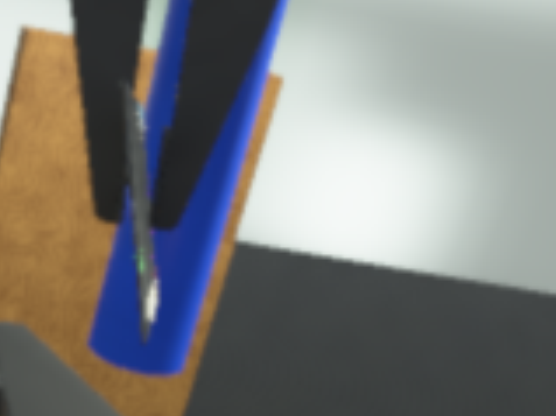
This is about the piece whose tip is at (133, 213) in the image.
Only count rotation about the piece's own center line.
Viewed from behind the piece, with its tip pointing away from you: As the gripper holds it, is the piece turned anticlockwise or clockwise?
clockwise
